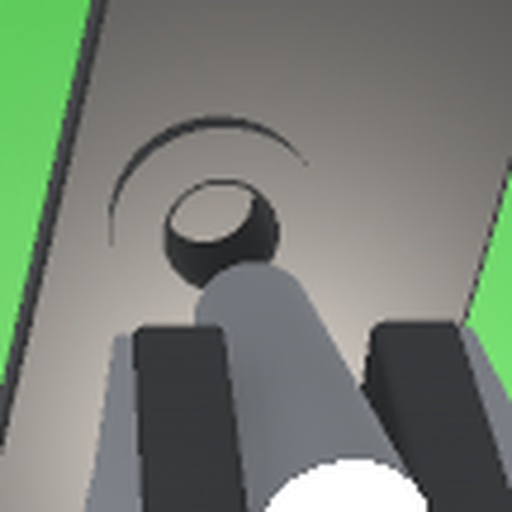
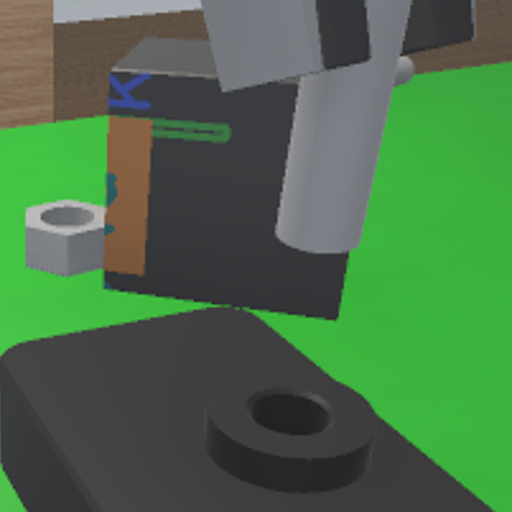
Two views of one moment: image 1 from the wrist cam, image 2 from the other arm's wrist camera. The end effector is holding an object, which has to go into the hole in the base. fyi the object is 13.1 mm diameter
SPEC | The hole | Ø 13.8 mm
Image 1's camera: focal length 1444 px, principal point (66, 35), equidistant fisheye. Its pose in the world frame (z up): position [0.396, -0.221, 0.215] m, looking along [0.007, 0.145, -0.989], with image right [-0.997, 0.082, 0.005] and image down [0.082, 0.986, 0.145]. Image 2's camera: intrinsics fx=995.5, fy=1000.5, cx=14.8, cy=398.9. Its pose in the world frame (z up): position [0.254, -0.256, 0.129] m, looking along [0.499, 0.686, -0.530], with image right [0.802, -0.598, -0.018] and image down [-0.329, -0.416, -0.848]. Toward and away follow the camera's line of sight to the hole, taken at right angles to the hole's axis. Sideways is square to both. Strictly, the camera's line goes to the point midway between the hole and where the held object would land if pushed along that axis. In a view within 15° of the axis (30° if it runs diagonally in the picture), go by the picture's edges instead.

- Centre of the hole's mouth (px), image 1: (221, 236)
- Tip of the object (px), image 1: (252, 319)
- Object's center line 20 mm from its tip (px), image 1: (278, 381)
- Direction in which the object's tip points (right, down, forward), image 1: [0.00, -0.11, 0.99]
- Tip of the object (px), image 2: (317, 235)
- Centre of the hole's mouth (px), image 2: (290, 410)
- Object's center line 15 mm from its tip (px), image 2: (334, 143)
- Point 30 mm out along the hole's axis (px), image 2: (314, 252)
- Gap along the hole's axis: 33 mm
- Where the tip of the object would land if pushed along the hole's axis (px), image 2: (291, 410)
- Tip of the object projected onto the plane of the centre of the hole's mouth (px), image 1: (220, 236)
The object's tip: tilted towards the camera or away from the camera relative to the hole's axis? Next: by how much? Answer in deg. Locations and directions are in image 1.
2.0° away
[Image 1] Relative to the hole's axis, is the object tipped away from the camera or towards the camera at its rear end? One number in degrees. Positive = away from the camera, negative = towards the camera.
-2.0
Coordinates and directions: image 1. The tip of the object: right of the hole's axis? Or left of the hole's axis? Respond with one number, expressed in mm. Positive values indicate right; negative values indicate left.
0
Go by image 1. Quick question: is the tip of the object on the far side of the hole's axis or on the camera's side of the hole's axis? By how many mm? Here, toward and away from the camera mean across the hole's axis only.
0 mm
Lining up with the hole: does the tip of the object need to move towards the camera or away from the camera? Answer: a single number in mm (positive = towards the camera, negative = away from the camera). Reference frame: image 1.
0
